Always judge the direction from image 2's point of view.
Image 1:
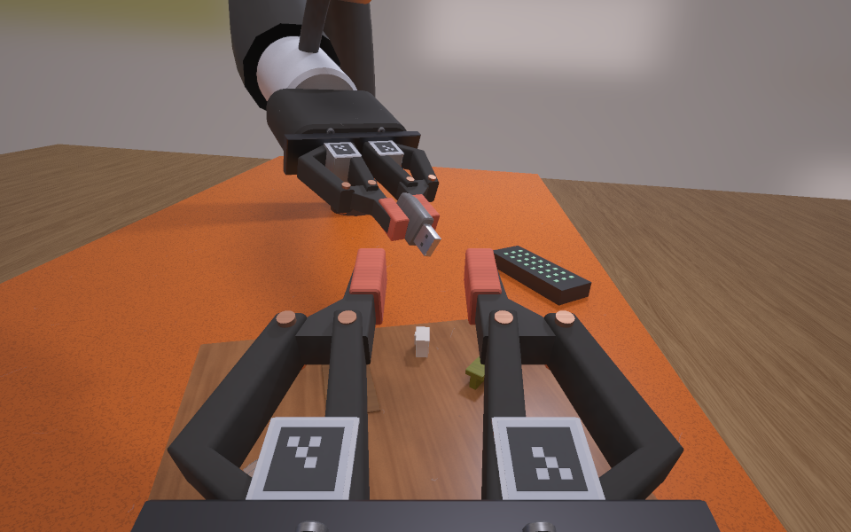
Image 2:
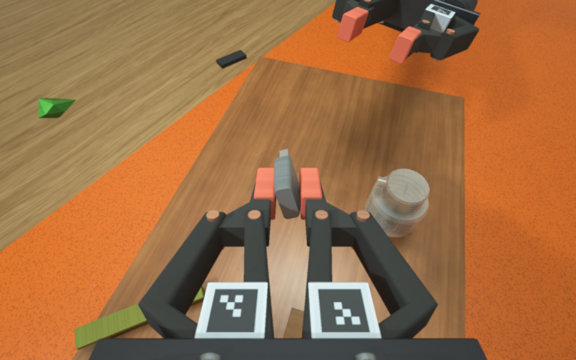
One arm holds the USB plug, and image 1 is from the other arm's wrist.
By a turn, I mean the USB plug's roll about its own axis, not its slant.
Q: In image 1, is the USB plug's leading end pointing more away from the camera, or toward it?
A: Toward
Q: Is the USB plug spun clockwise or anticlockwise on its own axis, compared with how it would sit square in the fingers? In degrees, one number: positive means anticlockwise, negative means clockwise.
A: +15
